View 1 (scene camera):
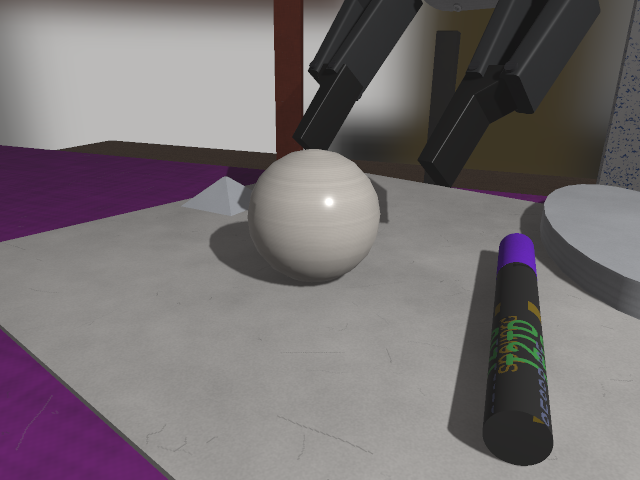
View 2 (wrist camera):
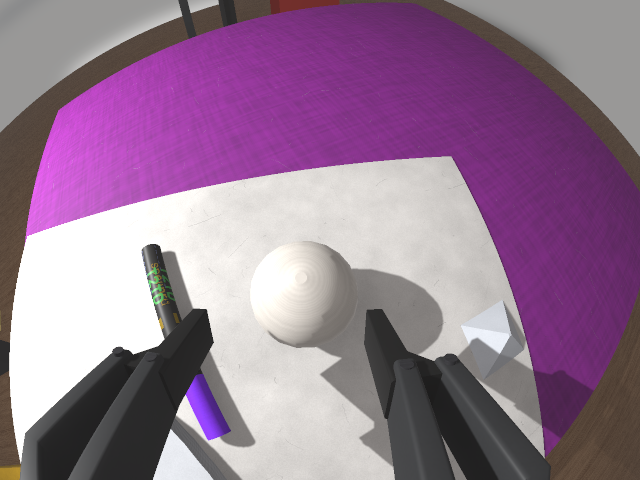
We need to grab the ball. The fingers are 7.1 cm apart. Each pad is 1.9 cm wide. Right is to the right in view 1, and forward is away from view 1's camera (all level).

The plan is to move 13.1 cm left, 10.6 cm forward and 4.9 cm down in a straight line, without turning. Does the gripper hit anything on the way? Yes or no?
Yes
